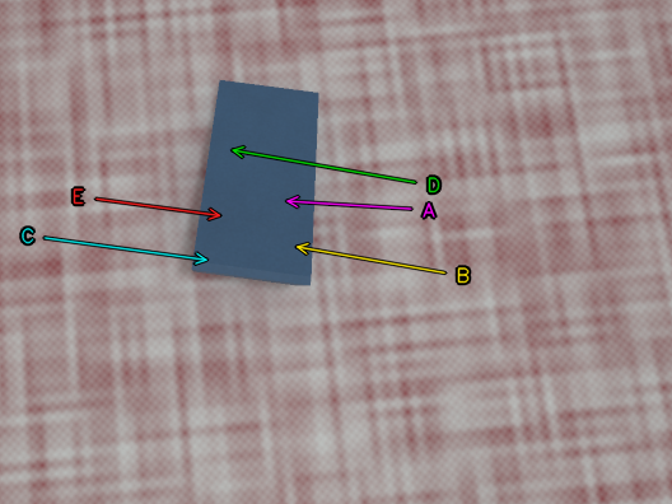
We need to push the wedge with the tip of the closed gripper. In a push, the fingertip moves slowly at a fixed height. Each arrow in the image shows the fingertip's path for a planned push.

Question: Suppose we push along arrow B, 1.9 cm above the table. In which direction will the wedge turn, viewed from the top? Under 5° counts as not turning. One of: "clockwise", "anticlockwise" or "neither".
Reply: clockwise

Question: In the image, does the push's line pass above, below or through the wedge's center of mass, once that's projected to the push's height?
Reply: Below it

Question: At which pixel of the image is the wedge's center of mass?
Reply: (255, 203)

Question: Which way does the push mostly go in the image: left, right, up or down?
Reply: left

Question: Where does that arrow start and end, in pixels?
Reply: From (445, 272) to (297, 246)
